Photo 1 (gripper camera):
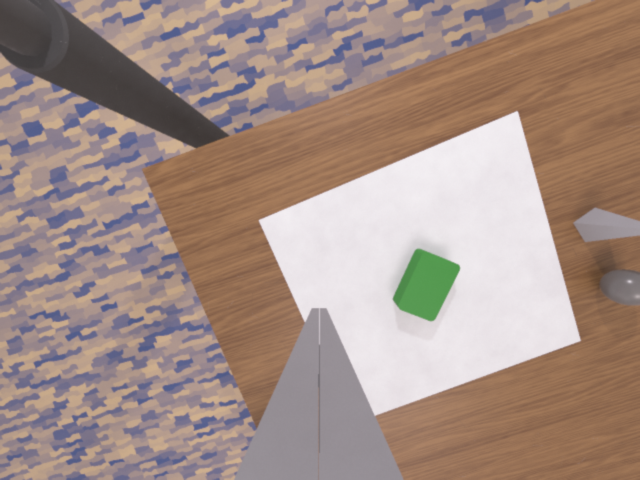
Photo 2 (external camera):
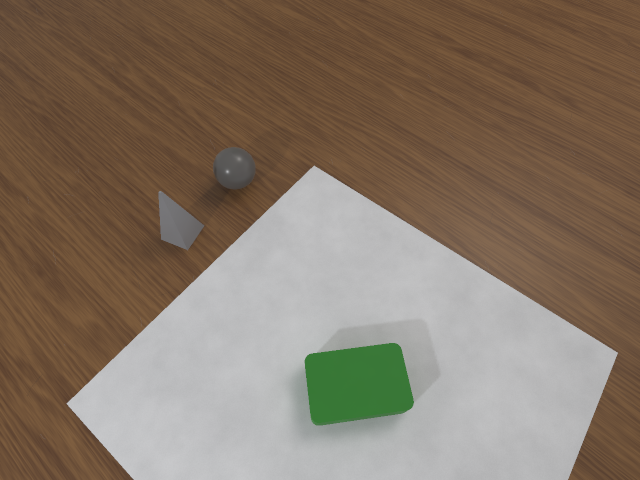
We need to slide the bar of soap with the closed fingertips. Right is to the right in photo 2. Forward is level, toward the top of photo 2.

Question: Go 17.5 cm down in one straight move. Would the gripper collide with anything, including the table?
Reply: No
